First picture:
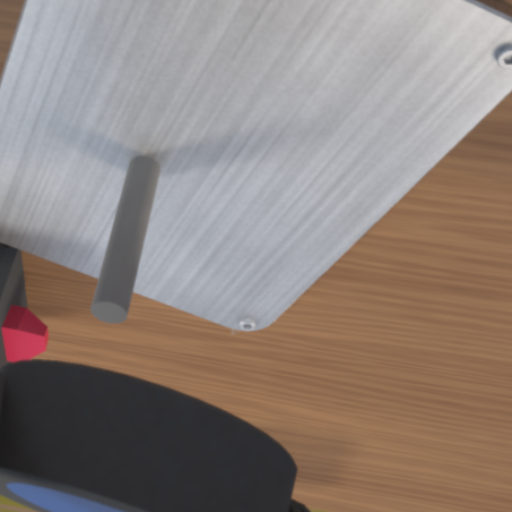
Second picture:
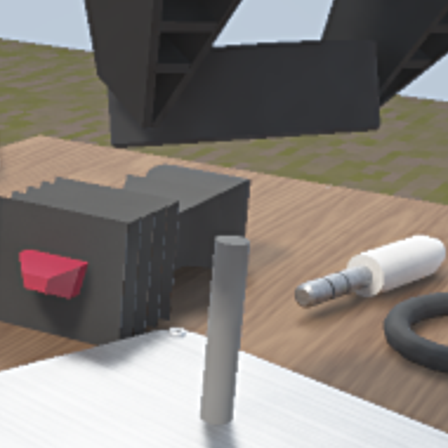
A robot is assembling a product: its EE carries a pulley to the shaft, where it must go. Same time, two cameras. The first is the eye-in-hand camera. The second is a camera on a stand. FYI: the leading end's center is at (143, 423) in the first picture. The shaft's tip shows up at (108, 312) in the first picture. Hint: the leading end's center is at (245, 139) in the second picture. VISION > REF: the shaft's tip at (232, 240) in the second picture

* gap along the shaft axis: 22 mm

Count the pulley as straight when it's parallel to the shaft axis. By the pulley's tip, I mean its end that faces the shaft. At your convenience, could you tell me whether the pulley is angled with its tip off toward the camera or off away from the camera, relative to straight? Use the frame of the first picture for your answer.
Toward

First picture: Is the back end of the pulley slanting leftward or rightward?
It slants leftward.
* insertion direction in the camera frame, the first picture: [0.19, -0.76, 0.62]
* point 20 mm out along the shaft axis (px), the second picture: (242, 138)
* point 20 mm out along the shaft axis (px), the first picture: (84, 412)
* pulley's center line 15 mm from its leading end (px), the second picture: (239, 56)
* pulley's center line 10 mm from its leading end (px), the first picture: (124, 485)
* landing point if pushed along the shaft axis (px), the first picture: (166, 308)
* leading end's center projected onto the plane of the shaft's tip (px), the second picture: (234, 256)

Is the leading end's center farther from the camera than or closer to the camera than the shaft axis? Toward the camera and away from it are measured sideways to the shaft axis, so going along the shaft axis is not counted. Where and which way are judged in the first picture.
closer
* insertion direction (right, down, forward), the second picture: [-0.07, 0.96, 0.25]
